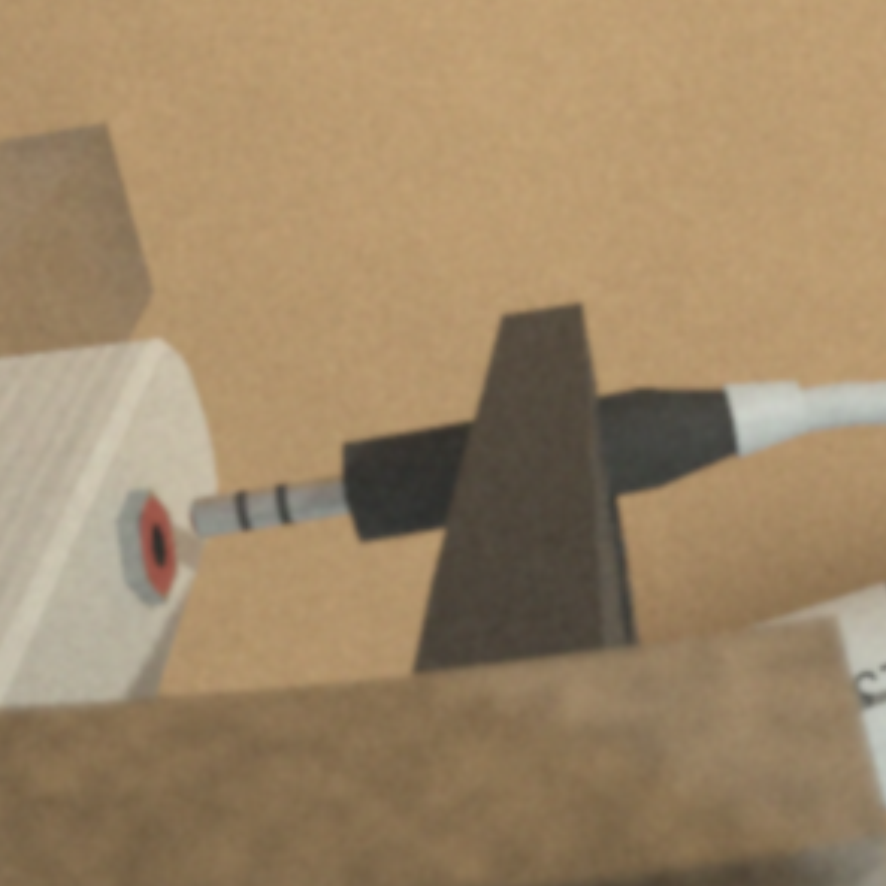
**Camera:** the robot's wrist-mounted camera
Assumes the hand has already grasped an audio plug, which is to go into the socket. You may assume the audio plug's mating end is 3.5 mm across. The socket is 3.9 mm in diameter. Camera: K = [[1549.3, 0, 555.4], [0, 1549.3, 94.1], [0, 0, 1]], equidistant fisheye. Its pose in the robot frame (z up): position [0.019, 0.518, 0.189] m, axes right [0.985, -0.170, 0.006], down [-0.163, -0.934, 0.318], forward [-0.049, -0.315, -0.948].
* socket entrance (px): (158, 545)
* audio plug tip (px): (192, 518)
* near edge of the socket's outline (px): (150, 546)
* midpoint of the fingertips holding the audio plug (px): (566, 426)
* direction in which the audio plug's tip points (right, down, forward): [-0.98, 0.19, -0.04]
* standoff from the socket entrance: 2.4 mm
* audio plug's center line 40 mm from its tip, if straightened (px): (663, 457)
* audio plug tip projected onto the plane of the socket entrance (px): (166, 521)
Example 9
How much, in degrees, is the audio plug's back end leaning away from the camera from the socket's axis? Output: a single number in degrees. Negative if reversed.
4.2
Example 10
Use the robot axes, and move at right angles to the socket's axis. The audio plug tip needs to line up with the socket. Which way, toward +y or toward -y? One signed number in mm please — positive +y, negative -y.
-0.1
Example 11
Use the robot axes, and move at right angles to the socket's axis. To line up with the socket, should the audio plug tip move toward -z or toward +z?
+z
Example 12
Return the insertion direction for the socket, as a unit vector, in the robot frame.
[-1.00, 0.00, 0.00]
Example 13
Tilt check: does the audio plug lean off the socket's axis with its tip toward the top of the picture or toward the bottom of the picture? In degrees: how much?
down, 2.6°
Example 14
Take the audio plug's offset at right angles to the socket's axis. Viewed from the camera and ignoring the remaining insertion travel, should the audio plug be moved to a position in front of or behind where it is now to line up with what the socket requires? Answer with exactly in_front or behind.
in_front
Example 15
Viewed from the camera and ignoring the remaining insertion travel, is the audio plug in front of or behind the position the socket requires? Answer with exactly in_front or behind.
behind
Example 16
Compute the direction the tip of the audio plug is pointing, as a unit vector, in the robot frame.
[-1.00, 0.00, 0.09]
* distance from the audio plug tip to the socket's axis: 3.5 mm
